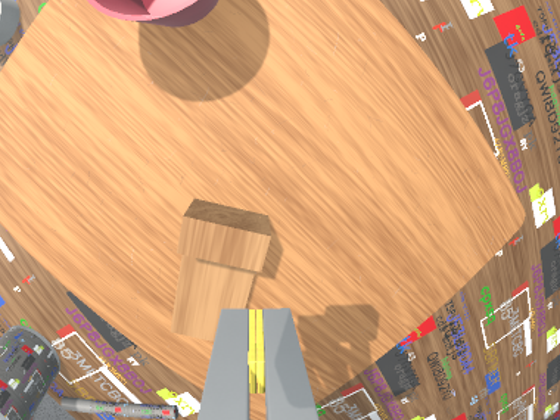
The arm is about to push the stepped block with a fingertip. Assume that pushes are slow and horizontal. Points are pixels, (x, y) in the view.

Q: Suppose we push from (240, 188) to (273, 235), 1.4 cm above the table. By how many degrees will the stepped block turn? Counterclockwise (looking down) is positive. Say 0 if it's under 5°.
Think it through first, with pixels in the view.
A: In the view, it goes mostly down.
The center of mass is at (218, 262).
The push's line passes right of the center of mass.
Pushing down, right of the center of mass, turns it clockwise.
Answer: -20
